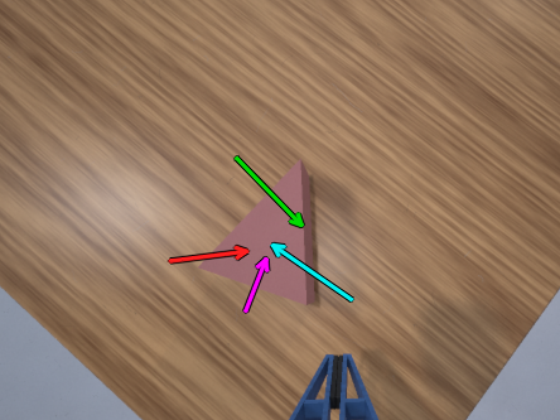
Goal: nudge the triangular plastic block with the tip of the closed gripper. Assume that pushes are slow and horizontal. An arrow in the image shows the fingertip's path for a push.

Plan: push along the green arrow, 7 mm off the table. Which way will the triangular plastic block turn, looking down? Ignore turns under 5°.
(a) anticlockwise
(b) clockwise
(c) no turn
b
